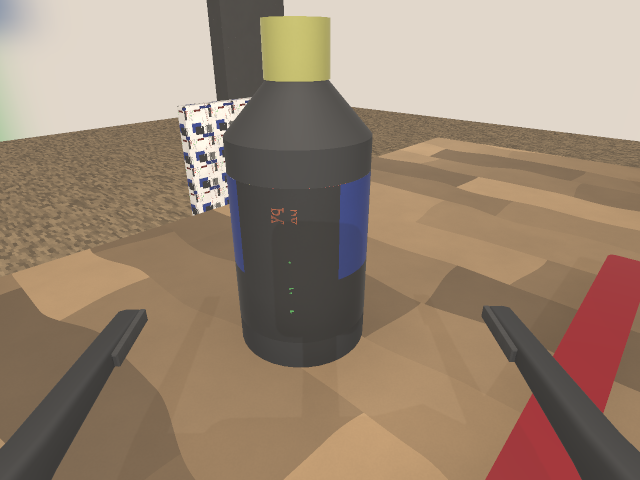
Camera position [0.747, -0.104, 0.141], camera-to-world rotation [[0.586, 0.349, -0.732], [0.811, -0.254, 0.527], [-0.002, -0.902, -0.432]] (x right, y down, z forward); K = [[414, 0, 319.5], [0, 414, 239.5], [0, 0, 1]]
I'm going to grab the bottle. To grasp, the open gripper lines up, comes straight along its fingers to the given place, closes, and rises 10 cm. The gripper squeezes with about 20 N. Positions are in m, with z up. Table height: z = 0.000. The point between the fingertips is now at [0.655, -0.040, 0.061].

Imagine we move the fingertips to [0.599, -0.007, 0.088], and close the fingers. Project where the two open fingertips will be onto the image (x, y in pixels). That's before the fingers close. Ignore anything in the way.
[177, 177] and [426, 176]

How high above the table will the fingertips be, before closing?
0.088 m

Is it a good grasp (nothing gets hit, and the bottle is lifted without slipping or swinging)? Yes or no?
Yes

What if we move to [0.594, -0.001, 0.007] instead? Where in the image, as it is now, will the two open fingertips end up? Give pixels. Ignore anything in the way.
[208, 317] and [411, 315]

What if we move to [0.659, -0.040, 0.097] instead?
[128, 217] and [516, 215]
